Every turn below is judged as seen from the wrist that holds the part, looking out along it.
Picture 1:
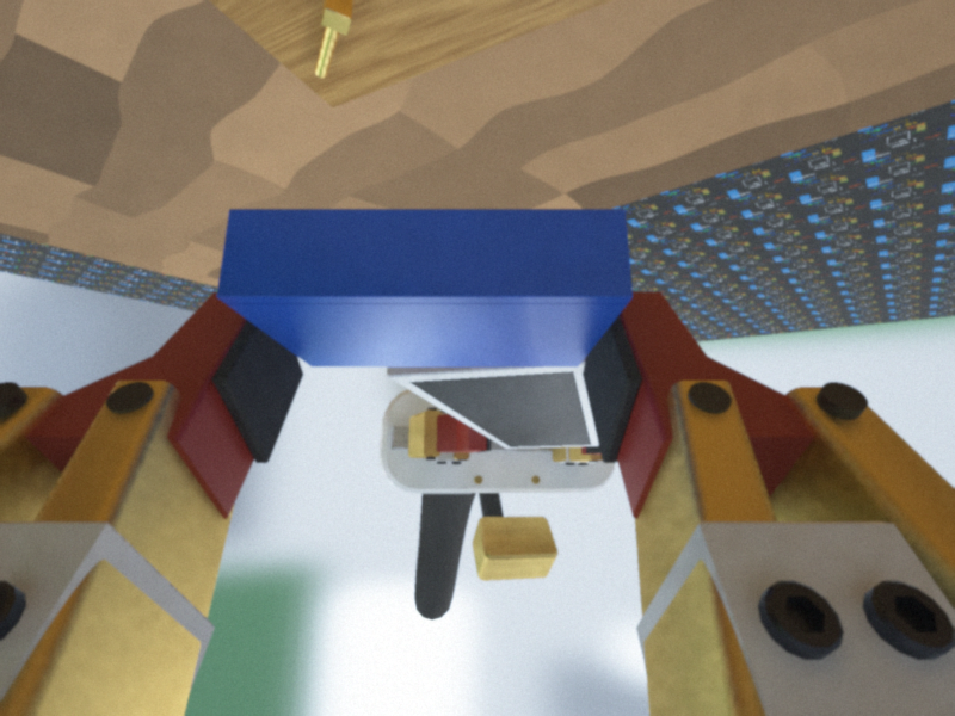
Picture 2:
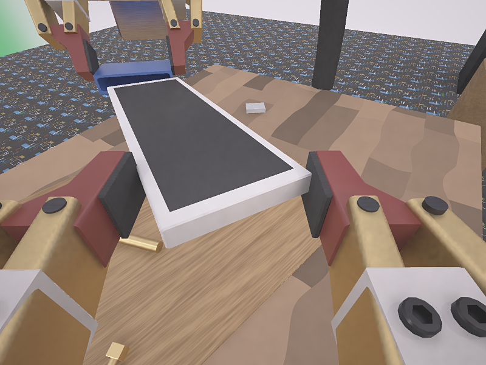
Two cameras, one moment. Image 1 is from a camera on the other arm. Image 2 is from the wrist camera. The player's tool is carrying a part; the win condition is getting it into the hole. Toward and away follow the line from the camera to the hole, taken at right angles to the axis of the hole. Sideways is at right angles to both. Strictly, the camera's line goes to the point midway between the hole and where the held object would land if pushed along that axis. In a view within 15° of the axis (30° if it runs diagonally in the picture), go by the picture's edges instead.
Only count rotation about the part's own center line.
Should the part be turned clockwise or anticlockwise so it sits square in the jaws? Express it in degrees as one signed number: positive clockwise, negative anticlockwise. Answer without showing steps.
1
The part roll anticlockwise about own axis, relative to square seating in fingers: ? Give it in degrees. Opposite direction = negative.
1
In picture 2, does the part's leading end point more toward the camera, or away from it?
Away
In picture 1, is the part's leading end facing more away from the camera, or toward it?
Toward
